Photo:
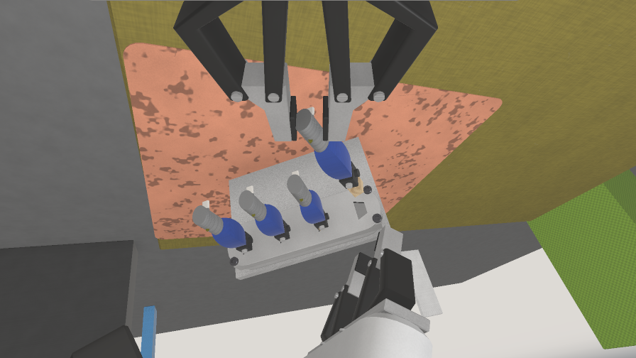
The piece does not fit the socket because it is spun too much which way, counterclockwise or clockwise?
clockwise
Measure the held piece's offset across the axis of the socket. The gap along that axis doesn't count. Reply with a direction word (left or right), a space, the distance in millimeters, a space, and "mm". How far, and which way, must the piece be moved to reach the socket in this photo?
left 4 mm
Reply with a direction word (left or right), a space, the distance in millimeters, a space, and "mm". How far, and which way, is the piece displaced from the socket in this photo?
right 4 mm
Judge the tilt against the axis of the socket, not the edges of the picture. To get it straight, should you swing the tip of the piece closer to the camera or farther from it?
farther
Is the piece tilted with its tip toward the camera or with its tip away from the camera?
It's tilted 4° with its tip toward the camera.
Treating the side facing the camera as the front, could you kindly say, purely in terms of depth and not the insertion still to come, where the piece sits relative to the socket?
Behind it
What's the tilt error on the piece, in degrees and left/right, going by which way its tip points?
11° right
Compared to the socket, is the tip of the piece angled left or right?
Right.
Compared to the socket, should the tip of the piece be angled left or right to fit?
Left.
